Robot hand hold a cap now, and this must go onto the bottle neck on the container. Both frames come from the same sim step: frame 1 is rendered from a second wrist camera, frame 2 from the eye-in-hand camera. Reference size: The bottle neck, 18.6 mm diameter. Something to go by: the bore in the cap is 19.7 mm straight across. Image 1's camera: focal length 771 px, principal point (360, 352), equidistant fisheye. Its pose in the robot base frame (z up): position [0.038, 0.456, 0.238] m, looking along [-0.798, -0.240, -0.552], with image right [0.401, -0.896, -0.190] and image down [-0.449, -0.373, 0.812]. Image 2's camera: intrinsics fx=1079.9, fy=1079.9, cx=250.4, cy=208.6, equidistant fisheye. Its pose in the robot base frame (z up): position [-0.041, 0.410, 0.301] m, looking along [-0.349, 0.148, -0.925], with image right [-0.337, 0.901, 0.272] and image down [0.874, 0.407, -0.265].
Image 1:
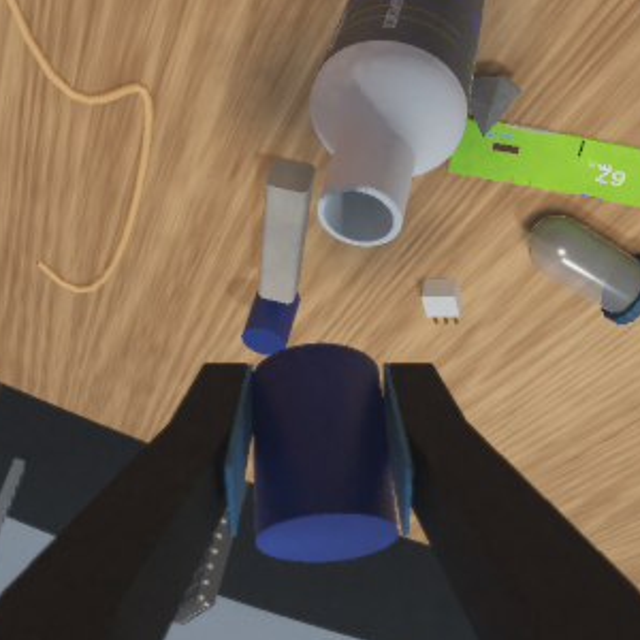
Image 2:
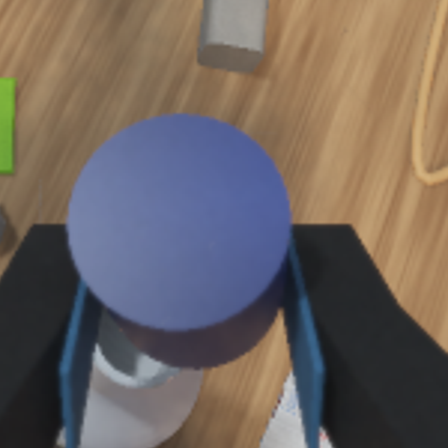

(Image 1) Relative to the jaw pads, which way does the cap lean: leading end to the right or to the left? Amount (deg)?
3° left
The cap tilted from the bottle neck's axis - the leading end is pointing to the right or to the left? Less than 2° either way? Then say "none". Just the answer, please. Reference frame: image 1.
left
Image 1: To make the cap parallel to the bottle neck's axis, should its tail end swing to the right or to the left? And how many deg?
16° left
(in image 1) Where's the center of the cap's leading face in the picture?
(315, 377)
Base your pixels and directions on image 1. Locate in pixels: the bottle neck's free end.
(358, 217)
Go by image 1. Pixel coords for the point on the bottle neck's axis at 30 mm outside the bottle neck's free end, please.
(327, 330)
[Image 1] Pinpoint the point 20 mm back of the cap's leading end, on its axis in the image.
(322, 479)
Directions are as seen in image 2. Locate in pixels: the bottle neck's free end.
(141, 333)
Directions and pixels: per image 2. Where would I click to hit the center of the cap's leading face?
(195, 282)
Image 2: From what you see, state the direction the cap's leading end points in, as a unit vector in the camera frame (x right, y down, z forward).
[0.01, 0.28, 0.96]
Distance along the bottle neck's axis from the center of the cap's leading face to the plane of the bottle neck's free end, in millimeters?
40.5 mm
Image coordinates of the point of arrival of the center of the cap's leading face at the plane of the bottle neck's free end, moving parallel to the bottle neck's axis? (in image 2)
(141, 330)
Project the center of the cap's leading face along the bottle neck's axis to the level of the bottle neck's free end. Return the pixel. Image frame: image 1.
(358, 218)
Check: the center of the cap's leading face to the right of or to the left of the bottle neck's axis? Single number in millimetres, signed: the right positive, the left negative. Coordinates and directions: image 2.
0.0
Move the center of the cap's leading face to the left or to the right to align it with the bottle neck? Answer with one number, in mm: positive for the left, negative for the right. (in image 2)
0.0
